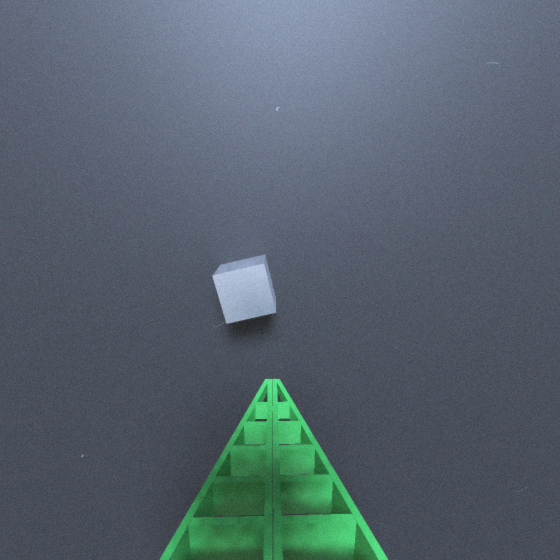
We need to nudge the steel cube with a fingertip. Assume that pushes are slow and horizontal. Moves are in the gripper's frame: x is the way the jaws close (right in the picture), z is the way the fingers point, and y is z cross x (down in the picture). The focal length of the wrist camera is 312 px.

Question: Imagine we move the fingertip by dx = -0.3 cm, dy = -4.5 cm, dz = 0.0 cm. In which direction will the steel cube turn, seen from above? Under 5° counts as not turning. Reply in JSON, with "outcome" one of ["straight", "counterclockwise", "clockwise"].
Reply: {"outcome": "counterclockwise"}

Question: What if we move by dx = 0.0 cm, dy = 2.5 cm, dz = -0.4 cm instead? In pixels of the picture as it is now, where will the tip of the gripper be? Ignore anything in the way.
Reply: (272, 431)

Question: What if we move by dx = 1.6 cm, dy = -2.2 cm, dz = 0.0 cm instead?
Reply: (306, 341)

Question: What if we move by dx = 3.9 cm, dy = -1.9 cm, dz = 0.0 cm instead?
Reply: (352, 346)

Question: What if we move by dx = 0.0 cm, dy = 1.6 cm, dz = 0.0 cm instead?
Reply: (272, 410)

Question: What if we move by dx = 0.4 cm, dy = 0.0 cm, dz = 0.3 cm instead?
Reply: (280, 379)
